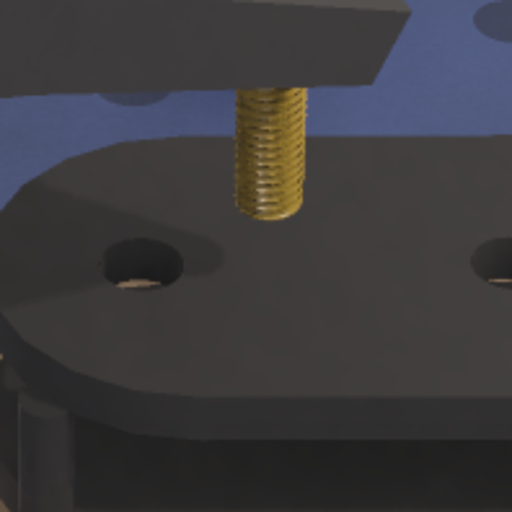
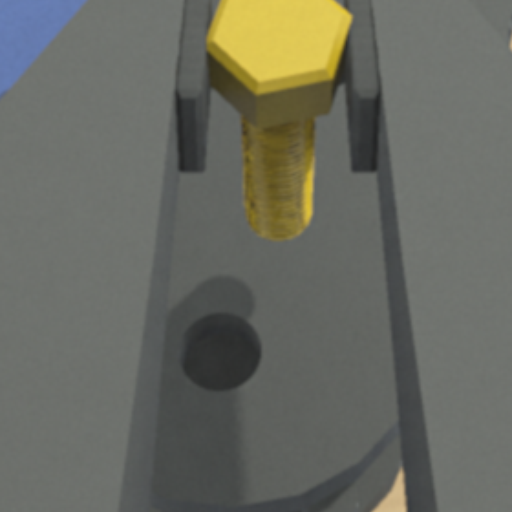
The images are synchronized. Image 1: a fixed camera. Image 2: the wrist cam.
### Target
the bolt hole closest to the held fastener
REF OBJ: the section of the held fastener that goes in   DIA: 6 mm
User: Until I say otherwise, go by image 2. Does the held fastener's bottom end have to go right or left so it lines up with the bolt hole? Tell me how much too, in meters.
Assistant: left, 0.006 m
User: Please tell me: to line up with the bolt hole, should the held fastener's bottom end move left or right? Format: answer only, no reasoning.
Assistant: left
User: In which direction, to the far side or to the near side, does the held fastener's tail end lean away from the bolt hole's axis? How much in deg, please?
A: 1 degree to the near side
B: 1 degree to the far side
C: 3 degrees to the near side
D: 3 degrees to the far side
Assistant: C
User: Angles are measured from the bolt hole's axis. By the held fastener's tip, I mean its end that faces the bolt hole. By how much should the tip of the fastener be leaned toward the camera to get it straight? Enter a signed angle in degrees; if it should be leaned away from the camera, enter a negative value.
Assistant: 3°
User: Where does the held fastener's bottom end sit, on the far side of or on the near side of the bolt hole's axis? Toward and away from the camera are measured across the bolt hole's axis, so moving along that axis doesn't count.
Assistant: far side
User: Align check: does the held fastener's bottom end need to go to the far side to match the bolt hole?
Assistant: no
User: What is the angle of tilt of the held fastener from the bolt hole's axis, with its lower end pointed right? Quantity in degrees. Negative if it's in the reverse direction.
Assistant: -1
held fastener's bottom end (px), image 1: (268,200)
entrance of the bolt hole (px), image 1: (141,264)
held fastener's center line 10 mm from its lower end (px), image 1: (270,107)
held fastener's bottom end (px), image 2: (278,212)
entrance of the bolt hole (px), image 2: (220,351)
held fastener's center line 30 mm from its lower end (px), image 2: (278,29)
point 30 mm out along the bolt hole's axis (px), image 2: (196,191)
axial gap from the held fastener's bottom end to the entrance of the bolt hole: 0.009 m
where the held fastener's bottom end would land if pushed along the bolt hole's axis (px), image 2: (280,256)
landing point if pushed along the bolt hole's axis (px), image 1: (263,281)
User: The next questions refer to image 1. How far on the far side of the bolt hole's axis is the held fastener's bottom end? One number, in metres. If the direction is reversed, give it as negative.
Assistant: -0.002
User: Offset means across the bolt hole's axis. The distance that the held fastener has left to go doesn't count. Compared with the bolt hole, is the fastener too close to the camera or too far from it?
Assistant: Too close
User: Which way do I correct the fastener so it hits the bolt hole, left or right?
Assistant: left
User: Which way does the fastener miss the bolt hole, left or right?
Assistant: right
